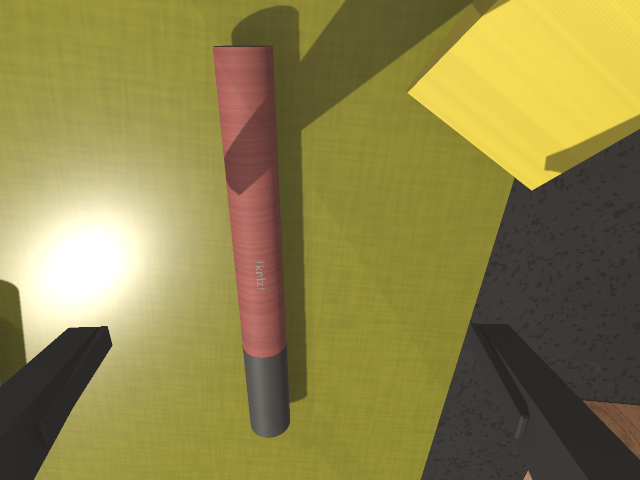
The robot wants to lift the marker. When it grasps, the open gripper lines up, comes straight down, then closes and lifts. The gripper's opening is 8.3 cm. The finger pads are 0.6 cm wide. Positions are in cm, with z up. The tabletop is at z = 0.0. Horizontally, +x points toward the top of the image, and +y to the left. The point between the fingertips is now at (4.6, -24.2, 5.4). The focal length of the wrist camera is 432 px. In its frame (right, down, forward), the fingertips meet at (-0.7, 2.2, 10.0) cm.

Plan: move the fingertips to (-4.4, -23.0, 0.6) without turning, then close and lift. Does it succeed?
No
